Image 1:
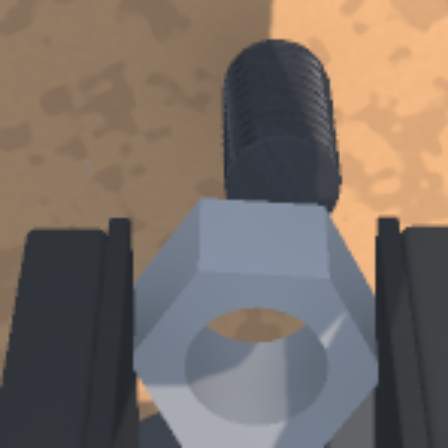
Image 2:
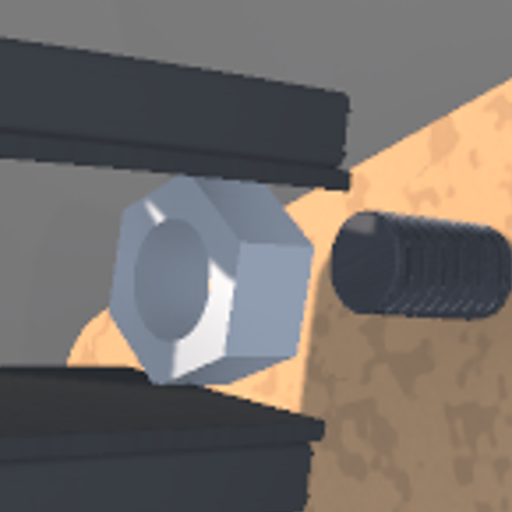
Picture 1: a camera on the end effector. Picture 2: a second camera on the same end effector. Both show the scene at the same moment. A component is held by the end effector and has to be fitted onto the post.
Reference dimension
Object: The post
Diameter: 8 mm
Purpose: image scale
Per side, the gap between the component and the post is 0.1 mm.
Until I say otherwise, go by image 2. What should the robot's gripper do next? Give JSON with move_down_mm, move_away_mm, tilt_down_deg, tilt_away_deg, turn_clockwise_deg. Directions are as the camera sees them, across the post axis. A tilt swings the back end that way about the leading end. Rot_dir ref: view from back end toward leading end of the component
{"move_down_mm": -2.2, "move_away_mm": -0.2, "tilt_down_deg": -1, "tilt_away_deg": 3, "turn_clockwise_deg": 0}
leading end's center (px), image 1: [255, 287]
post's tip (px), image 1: [283, 188]
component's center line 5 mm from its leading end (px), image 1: [256, 345]
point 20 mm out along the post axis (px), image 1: [299, 393]
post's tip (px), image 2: [361, 261]
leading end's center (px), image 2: [247, 282]
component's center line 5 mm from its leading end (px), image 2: [191, 280]
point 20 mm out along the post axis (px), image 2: [138, 242]
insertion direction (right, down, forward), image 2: [0.77, 0.03, 0.63]
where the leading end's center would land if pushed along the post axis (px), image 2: [357, 290]
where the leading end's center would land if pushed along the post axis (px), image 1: [250, 187]
